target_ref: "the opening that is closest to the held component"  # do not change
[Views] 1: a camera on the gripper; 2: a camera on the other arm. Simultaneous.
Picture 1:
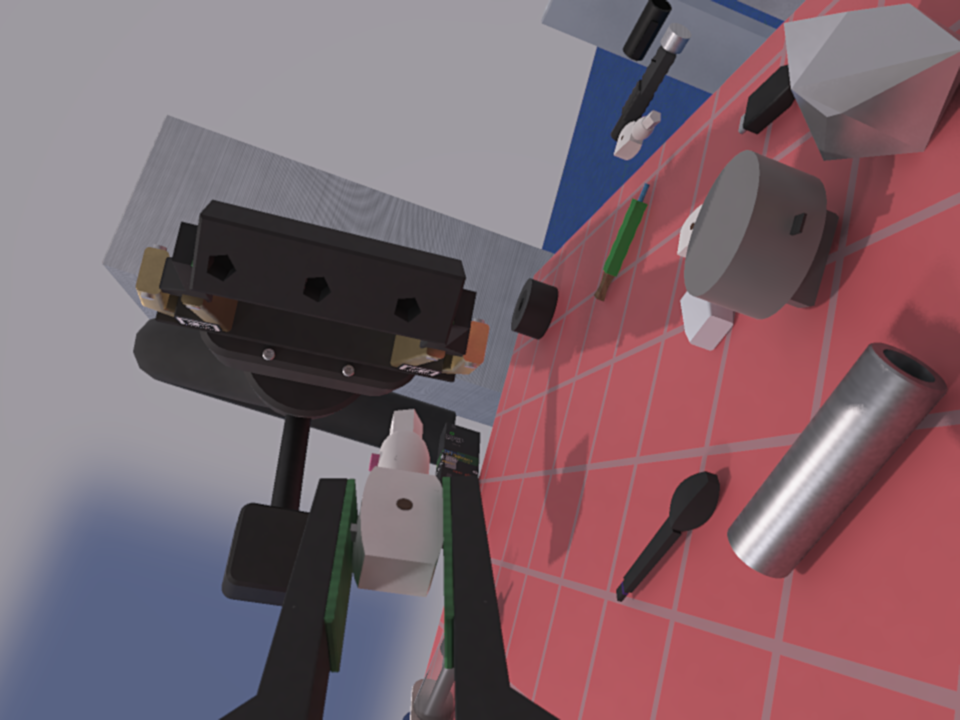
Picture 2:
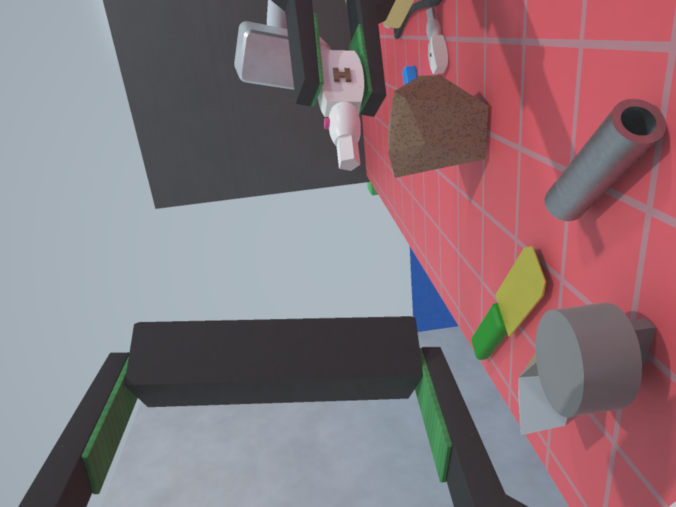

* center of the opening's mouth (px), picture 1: [407, 309]
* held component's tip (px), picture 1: [406, 420]
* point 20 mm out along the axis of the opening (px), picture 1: [409, 338]
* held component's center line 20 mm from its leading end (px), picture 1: [402, 477]
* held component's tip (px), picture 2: [349, 164]
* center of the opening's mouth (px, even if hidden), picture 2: [360, 328]
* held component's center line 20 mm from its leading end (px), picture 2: [343, 115]
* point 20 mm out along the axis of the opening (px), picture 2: [355, 264]
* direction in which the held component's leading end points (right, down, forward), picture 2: [0.08, 0.90, -0.44]
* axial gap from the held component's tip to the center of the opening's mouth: 53.7 mm
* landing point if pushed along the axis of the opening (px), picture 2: [360, 321]
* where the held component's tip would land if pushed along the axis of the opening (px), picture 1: [402, 325]

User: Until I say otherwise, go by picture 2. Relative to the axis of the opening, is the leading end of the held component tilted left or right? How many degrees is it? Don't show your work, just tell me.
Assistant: 2° right

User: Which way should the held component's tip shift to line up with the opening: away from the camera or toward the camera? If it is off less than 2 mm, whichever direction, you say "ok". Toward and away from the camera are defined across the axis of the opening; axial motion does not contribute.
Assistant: away

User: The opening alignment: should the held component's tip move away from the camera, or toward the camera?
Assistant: away

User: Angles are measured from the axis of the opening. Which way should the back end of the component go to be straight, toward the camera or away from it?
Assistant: Away from the camera, by 4°.

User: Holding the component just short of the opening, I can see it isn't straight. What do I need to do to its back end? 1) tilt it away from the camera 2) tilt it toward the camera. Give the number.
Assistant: 1
